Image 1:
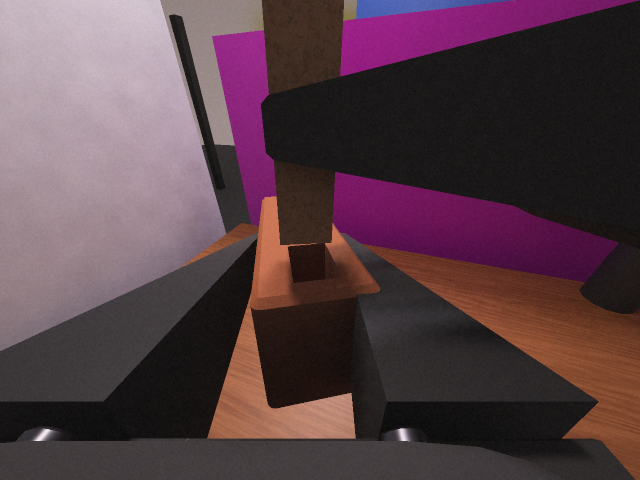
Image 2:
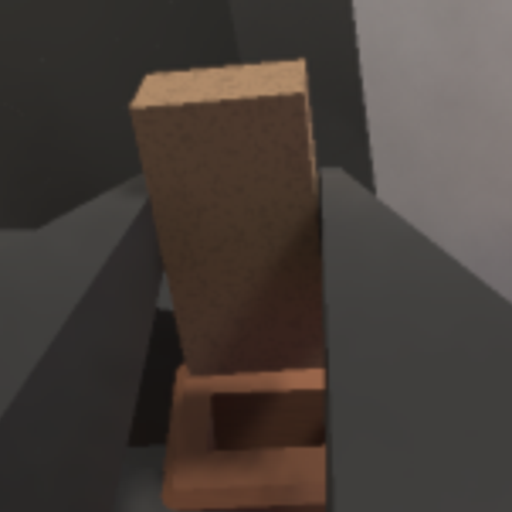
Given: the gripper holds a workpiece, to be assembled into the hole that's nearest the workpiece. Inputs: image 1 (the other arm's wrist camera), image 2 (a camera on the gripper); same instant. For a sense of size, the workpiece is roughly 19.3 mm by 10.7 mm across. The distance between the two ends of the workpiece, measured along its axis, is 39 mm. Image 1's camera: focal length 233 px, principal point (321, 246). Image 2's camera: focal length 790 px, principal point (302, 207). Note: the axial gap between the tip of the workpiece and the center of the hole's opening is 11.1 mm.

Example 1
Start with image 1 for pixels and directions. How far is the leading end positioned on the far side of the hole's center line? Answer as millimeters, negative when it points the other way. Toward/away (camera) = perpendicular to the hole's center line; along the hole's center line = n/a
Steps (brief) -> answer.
Image 1: leading end at (303, 224), hole at (311, 259)
Image 2: leading end at (262, 346), hole at (279, 418)
Let g be the gap along the axis, d the offset away from image 1's camera, and s the offset to the right in image 1
s ≈ -1.8 mm
In image 1 it looks 8.7 mm out along the axis: 0.88 g + 0.48 d + 0.01 s = 8.7
In image 2 it looks -2.0 mm across the axis (right is positive): 0.99 d - 0.13 s = -2.0
Solving: g = 11.1 mm, d = -2.3 mm
So: -2.3
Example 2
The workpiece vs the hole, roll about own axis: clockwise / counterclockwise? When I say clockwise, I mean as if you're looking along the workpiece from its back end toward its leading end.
clockwise
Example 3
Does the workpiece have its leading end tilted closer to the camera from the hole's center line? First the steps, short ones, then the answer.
If it were straight, the workpiece would be seen about 70° from end-on
It's seen about 65° from end-on
Its back end leans 70 - 65 = 5° closer to the camera, so its leading end points farther from the camera
So: no
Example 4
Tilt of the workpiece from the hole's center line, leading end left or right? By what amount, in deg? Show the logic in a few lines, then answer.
Leading end at (303, 224)
30 mm back along its center line: (300, 72)
If it were straight, that would be at (296, 74)
The difference has a component of 4.5 px right
At about 5.45 px/mm, that's 4.5 / 5.45 = 0.8 mm
Its back end leans asin(0.8 / 30) = 2° that way, so its leading end points left
So: left, 2°
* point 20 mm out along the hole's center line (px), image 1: (309, 185)
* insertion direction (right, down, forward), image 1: [0.01, 0.90, 0.43]
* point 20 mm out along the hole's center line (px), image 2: (275, 301)
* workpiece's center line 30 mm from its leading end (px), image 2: (231, 150)
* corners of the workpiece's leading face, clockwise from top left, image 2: (198, 328), (330, 317), (332, 367), (188, 378)
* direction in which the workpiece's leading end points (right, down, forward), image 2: [0.10, 0.87, 0.48]
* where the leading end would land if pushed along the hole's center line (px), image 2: (265, 408)
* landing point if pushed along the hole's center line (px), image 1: (304, 264)
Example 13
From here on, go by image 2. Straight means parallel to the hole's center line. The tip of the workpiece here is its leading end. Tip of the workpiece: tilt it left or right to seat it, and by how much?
Left by 5°
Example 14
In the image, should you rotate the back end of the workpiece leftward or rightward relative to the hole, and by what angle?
Rightward, 5°
